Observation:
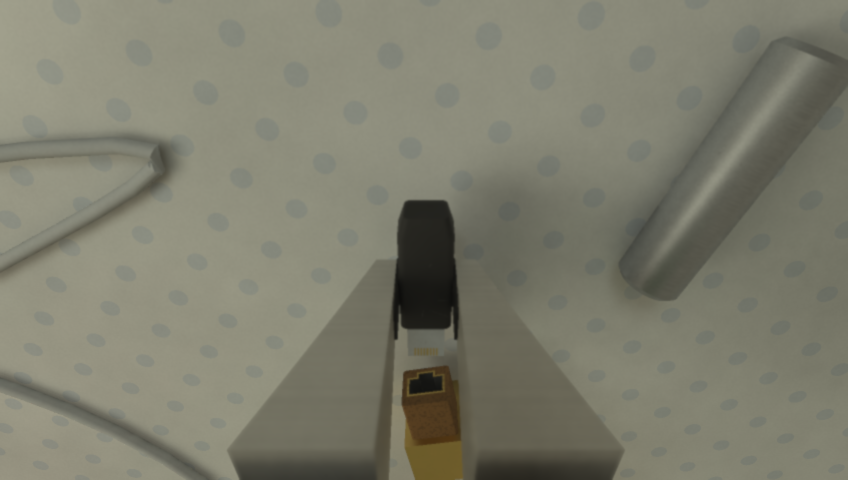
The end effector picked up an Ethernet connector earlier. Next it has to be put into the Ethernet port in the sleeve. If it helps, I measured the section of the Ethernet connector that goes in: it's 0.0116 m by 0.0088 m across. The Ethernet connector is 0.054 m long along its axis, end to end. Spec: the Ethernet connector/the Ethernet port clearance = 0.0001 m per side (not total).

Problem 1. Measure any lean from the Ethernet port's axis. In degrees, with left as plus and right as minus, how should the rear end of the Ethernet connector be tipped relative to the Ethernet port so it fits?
+10°
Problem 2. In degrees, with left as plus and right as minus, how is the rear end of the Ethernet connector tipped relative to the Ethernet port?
-10°
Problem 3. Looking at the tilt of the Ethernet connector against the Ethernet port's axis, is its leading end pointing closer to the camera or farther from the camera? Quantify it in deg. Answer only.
7° farther
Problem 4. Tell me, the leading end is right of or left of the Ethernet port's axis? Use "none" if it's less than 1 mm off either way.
right
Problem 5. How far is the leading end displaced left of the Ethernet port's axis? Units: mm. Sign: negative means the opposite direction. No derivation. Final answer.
-3
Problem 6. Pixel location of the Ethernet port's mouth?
(425, 385)
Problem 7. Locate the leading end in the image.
(425, 348)
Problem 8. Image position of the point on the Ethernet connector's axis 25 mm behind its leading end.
(425, 292)
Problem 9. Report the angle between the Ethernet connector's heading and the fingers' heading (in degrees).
90
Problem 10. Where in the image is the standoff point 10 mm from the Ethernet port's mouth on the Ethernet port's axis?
(420, 364)
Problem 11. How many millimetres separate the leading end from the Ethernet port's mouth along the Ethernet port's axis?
17 mm
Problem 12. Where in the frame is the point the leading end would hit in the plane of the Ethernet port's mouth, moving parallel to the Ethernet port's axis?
(434, 383)
